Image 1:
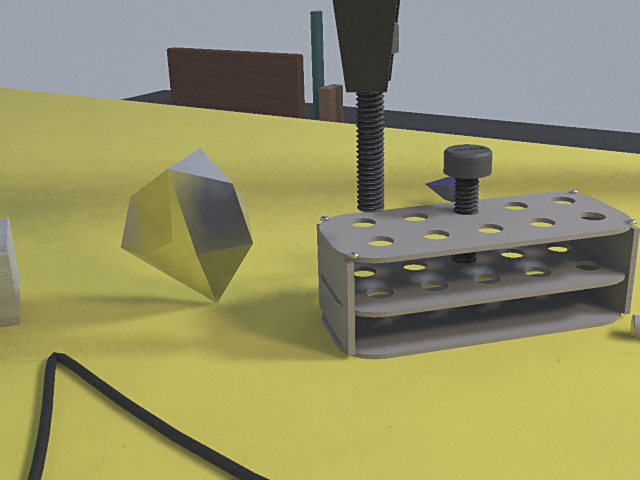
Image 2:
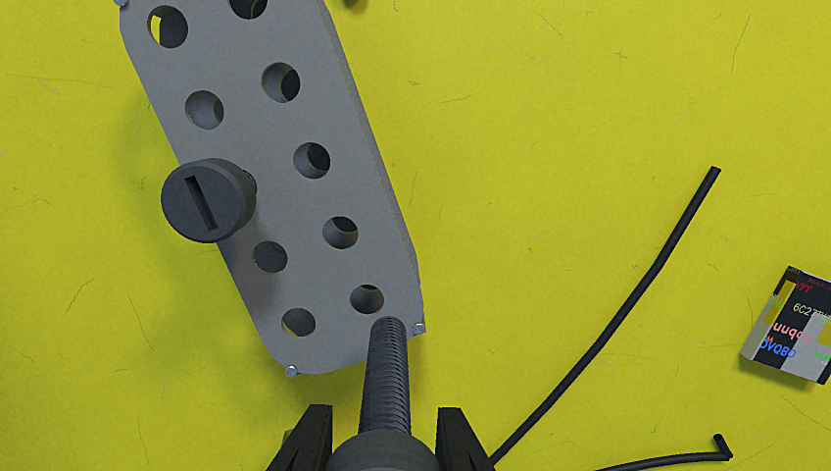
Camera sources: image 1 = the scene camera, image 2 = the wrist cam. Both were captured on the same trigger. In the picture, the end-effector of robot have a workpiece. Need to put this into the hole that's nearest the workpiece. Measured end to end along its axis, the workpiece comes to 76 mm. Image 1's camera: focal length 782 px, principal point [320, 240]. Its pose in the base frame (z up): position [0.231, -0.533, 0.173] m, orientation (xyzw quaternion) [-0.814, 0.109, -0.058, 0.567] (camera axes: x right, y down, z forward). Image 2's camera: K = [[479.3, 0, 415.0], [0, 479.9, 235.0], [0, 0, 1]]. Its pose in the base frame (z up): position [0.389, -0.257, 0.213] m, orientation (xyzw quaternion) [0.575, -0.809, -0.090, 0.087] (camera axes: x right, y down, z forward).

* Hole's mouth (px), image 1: [380, 240]
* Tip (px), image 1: [370, 208]
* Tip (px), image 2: [388, 332]
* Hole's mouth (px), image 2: [366, 300]
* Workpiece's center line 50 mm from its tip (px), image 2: [384, 430]
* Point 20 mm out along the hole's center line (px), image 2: [362, 324]
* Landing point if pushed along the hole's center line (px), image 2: [389, 310]
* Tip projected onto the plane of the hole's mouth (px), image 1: [371, 247]

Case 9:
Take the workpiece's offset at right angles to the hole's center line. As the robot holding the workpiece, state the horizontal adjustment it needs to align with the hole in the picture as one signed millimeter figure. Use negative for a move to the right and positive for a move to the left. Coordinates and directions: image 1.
-4.0 mm

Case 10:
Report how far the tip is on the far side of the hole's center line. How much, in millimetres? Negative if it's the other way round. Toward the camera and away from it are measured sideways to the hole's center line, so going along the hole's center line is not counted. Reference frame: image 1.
-7.9

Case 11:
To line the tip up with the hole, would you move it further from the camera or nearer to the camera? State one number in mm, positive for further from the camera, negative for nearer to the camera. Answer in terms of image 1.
7.9
